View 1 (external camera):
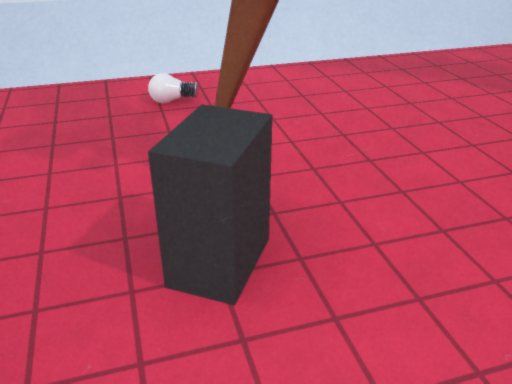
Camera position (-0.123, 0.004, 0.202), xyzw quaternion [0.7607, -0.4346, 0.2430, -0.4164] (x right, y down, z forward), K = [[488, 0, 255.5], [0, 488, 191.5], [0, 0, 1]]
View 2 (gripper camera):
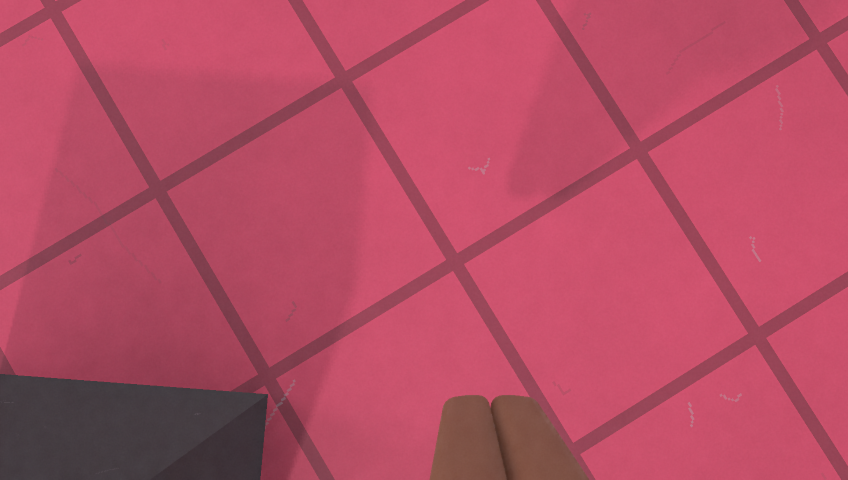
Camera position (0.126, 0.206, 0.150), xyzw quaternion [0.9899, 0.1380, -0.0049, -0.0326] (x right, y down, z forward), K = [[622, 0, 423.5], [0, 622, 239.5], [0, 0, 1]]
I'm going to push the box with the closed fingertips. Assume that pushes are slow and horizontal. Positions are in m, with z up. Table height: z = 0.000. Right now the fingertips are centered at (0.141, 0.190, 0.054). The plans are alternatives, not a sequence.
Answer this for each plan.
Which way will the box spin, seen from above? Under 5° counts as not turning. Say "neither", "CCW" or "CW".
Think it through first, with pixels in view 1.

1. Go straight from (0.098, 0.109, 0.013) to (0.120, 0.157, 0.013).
Center of mass: (217, 202)
Path: (287, 239) to (241, 200)
Looking along the push, its line passes 0.039 m right of the center of mass.
Pushing on the right turns it counterclockwise.
Answer: CCW

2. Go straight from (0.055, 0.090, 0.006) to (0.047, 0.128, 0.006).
Center of mass: (217, 202)
Path: (281, 299) to (217, 284)
Looking along the push, its line passes 0.025 m left of the center of mass.
Pushing on the left turns it clockwise.
Answer: CW
